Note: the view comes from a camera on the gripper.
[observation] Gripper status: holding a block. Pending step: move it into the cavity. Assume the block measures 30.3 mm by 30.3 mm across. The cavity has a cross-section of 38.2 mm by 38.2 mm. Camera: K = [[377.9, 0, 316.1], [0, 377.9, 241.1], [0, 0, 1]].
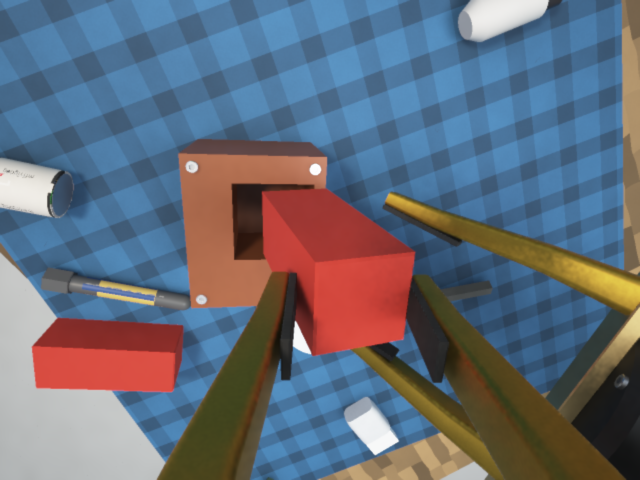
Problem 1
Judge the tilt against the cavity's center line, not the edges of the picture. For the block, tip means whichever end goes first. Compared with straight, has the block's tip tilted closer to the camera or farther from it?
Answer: Closer to the camera.

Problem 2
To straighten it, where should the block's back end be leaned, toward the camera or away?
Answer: It should be leaned toward the camera.

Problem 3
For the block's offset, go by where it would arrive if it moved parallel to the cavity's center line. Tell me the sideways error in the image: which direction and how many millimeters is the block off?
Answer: Right, 9.9 mm

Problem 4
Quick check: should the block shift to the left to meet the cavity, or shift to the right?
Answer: It should shift to the left.

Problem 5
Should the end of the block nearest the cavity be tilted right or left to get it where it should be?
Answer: right

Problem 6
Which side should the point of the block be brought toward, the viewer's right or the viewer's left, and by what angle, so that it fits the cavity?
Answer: The viewer's right, 9°

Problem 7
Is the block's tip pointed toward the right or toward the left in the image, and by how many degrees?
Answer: Toward the left, 9°
